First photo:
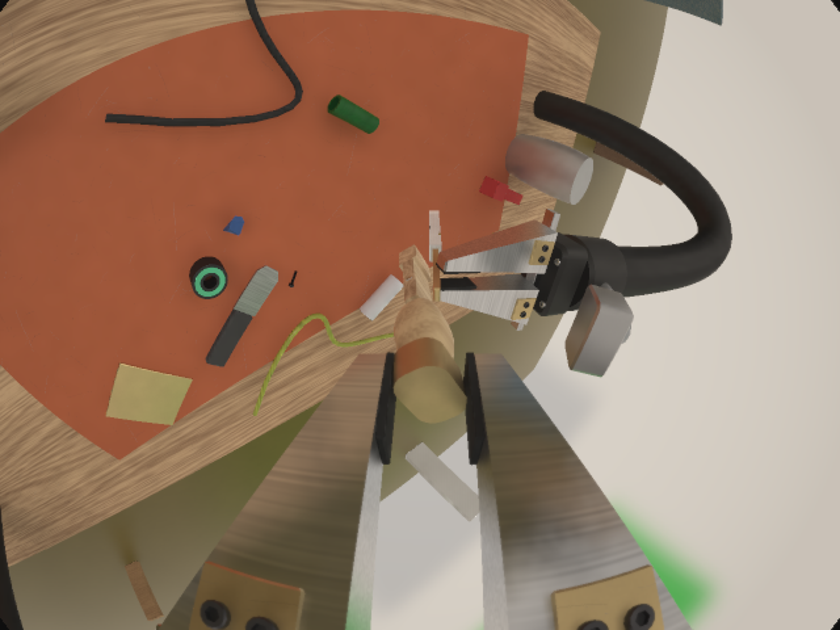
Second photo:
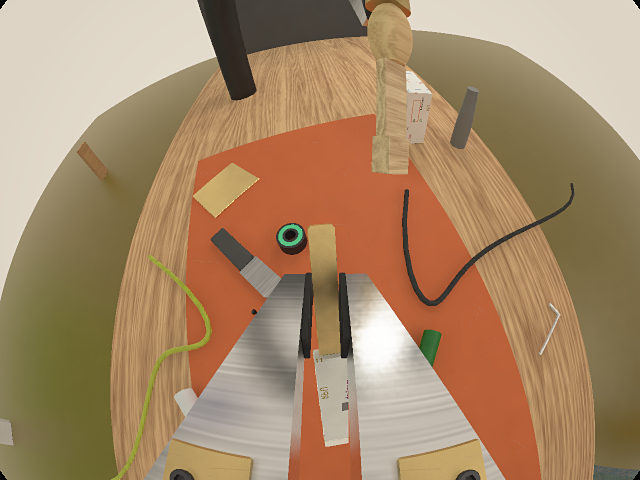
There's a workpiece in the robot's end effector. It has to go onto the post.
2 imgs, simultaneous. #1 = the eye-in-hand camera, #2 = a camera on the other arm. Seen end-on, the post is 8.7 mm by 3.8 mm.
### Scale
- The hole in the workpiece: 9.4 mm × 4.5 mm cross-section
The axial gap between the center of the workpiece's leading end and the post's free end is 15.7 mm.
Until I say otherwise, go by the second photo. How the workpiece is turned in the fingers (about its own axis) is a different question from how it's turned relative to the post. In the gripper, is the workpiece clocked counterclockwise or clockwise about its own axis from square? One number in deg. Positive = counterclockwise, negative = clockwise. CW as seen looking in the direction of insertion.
29
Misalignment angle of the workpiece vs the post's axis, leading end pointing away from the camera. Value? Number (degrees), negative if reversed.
4
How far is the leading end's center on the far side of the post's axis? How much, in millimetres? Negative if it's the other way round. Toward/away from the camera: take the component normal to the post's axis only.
19.2
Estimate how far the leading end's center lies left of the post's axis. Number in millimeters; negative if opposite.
-25.7
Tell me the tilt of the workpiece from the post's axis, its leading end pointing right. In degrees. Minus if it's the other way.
-6
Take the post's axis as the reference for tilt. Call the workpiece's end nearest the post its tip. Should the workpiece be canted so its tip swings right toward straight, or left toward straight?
Right
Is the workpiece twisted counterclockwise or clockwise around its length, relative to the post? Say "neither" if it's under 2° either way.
Counterclockwise
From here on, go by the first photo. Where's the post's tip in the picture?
[436, 295]
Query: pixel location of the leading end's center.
[413, 260]
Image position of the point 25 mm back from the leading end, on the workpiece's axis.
[417, 284]
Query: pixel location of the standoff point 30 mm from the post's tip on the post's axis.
[438, 330]
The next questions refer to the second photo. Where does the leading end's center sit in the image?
[389, 173]
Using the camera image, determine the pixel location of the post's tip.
[320, 224]
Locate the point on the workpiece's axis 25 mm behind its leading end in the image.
[392, 110]
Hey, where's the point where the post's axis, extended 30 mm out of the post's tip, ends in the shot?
[313, 132]
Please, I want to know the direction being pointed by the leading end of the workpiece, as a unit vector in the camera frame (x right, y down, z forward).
[-0.01, 0.95, 0.32]
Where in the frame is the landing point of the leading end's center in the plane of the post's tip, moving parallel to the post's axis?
[391, 213]
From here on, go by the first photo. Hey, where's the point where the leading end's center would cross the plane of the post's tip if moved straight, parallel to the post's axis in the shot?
[415, 246]
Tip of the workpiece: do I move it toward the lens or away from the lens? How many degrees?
Toward the lens, 4°
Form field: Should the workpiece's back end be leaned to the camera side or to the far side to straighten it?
The back end should be leaned 4° to the far side.
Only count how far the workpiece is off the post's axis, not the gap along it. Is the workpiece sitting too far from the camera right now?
No
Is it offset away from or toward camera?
Toward
